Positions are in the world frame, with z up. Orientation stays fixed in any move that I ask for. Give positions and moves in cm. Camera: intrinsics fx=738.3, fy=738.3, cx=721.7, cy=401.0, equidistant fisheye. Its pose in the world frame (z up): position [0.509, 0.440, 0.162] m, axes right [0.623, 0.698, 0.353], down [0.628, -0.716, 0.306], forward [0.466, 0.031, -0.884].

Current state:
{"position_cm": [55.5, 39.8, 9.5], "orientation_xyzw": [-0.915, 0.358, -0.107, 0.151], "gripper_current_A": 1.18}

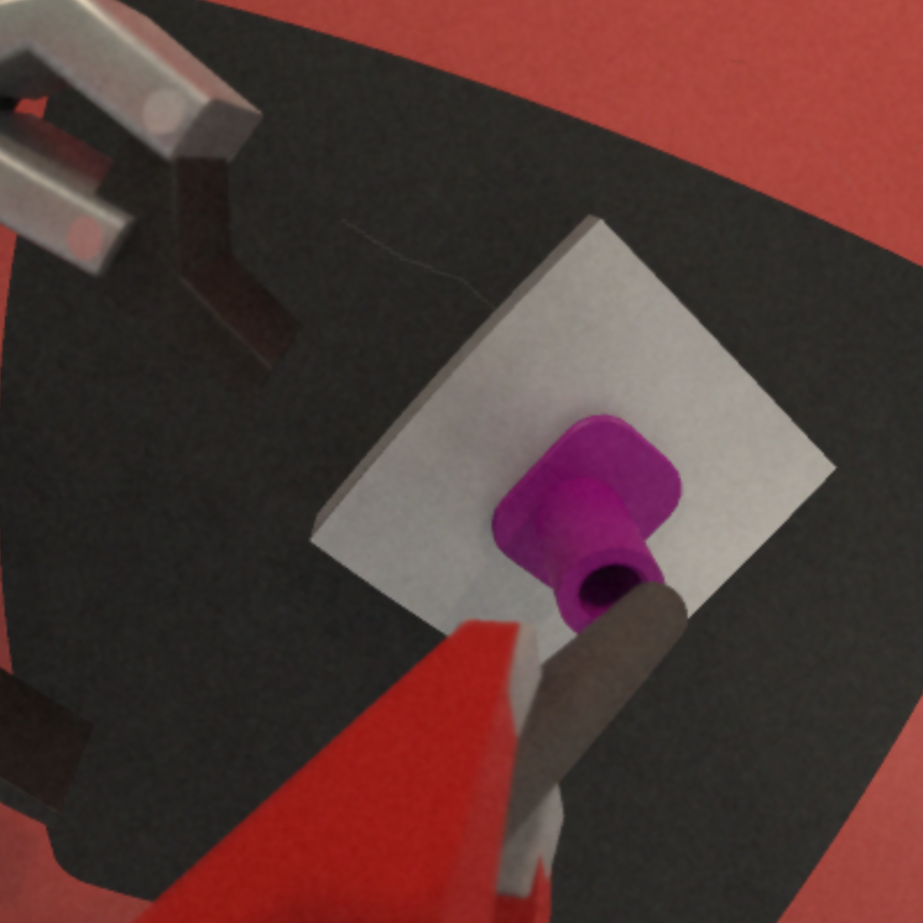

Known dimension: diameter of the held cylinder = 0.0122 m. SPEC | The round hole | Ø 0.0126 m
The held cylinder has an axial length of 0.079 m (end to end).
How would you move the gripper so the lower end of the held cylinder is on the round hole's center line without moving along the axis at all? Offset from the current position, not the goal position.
[-0.4, -0.4, 0.0]
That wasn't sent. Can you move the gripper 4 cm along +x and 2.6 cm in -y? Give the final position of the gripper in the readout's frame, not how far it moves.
[59.5, 37.2, 9.5]
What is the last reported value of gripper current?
1.18 A
